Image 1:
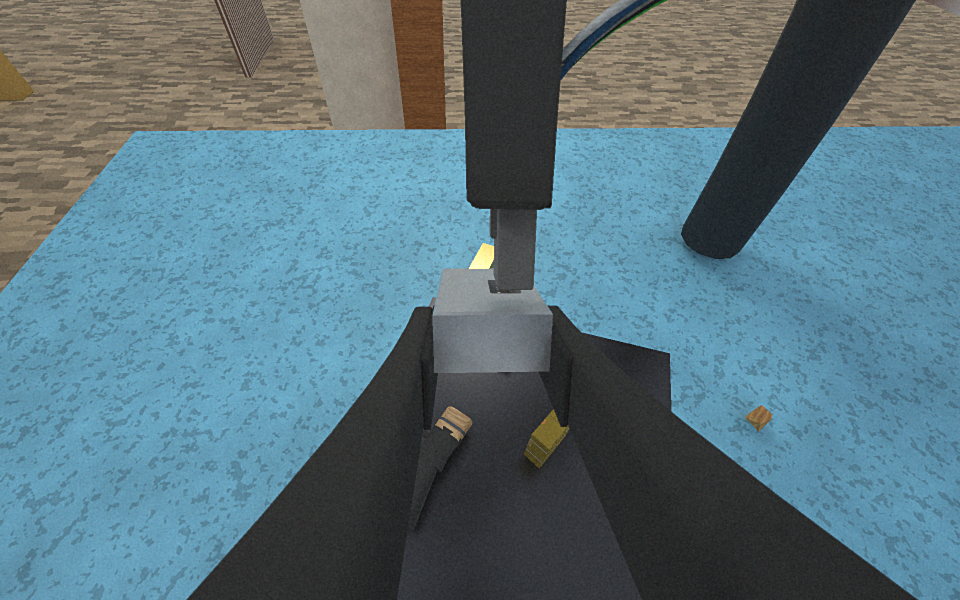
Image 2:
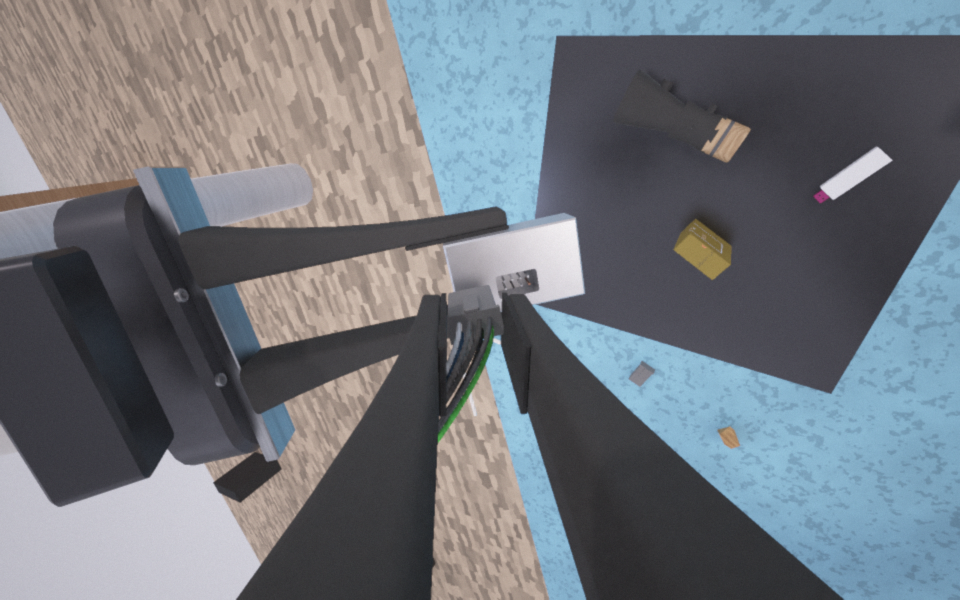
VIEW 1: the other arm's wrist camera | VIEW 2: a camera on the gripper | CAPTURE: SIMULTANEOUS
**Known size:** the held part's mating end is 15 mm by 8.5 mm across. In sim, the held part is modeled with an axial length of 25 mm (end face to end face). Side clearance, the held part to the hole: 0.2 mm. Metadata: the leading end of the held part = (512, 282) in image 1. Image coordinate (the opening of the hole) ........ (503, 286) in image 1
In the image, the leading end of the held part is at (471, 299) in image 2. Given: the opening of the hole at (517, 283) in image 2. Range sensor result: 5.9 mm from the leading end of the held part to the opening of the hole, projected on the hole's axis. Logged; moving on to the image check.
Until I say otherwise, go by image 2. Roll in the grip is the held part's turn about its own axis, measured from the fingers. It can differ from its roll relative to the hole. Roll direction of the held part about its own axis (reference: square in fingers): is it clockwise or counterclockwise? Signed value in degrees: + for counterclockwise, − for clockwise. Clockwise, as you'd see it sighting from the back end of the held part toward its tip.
+12
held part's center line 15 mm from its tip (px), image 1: (514, 221)
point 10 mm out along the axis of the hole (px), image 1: (504, 252)
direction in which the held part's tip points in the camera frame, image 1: [0.00, 0.96, 0.30]
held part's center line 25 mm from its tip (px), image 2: (475, 326)
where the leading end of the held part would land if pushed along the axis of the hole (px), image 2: (470, 294)
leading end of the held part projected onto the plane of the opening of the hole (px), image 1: (511, 304)

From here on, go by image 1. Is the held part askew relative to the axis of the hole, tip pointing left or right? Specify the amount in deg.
0 deg

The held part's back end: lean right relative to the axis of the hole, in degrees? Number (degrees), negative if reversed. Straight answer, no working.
0
